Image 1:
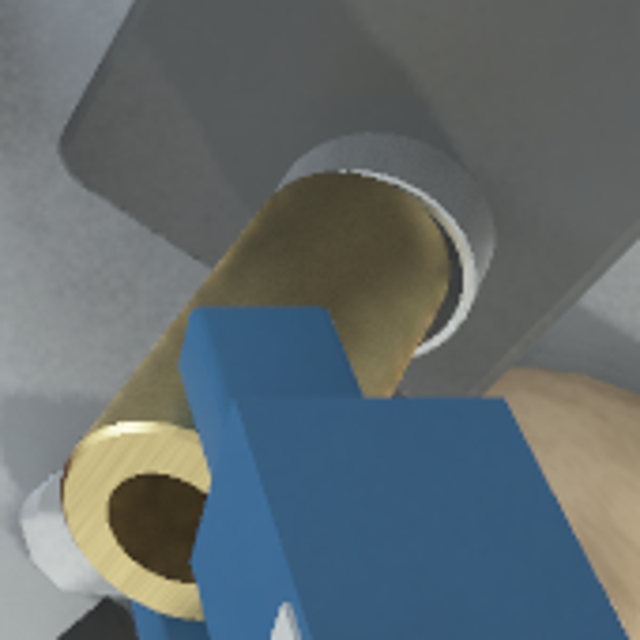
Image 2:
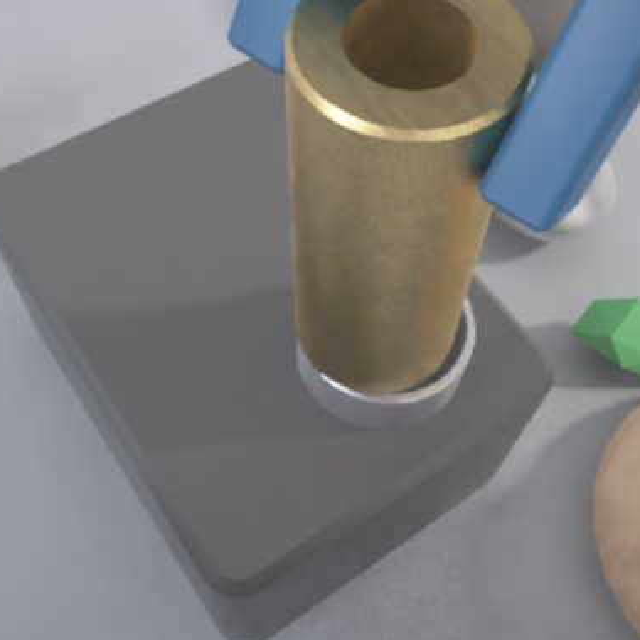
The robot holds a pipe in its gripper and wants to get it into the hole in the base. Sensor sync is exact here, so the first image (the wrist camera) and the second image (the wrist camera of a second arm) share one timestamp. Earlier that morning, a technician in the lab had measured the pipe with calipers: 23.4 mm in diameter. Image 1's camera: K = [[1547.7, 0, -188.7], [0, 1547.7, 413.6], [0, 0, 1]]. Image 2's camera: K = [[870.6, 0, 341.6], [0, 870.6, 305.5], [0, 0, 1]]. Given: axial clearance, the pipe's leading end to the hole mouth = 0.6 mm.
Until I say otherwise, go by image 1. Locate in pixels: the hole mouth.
(357, 271)
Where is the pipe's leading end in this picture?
(346, 261)
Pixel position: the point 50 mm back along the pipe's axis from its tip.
(186, 504)
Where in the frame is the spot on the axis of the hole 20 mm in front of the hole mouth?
(305, 363)
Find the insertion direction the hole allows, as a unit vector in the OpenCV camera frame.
[0.51, -0.57, 0.65]
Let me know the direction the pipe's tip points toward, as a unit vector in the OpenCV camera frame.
[0.54, -0.53, 0.66]
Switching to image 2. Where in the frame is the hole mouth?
(387, 320)
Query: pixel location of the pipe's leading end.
(375, 320)
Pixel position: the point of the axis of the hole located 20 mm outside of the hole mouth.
(404, 244)
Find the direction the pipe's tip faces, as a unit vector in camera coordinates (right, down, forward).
[-0.03, 0.49, 0.87]
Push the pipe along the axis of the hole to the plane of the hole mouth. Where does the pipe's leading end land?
(374, 322)
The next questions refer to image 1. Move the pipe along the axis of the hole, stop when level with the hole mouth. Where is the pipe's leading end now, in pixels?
(347, 259)
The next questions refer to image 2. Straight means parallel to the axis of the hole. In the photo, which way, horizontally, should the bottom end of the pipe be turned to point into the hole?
Left
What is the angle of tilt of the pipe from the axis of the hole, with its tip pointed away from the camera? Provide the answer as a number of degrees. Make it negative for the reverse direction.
1
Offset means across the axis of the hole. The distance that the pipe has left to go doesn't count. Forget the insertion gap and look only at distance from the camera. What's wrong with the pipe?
Too close to the camera.
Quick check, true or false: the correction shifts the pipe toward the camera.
False
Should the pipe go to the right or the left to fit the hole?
It should go to the right.
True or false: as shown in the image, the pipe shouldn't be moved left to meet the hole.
True
